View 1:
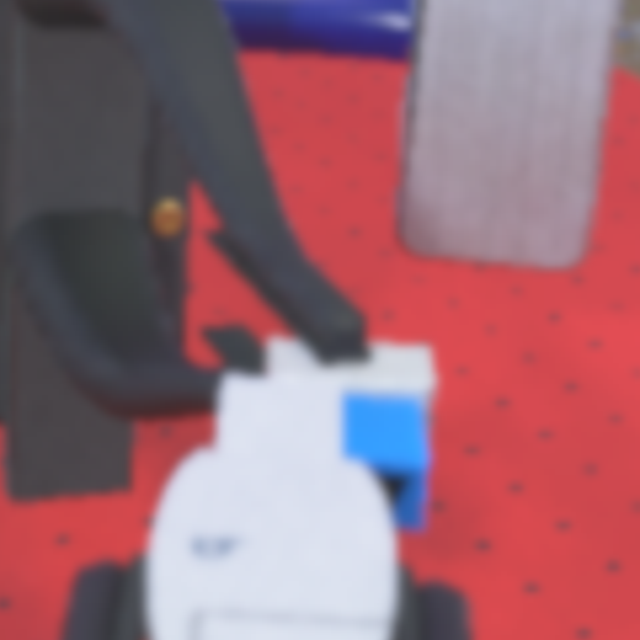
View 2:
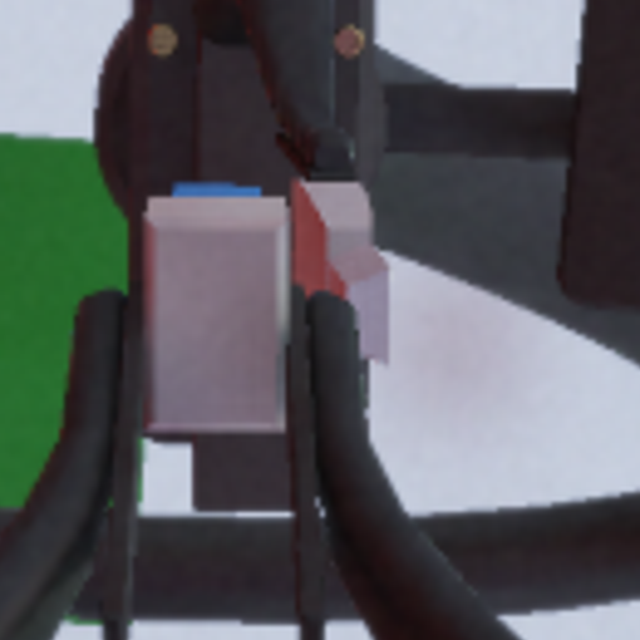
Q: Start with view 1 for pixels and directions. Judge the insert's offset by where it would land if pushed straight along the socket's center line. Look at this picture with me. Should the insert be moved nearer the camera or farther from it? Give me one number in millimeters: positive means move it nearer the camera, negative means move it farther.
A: -14.2 mm
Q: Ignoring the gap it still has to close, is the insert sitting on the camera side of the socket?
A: Yes
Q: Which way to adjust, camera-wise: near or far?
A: Far.
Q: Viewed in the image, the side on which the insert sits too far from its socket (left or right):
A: Left
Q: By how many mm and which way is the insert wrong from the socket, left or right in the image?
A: 5.7 mm left
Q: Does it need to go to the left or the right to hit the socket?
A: right
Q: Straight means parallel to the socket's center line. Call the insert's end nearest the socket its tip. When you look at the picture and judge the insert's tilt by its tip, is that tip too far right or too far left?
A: The tip is too far right.
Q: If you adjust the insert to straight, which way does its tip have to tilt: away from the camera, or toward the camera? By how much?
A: Away from the camera, 3.7 degrees
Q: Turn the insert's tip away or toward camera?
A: away
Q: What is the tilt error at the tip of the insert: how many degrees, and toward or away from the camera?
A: 3.7° toward the camera
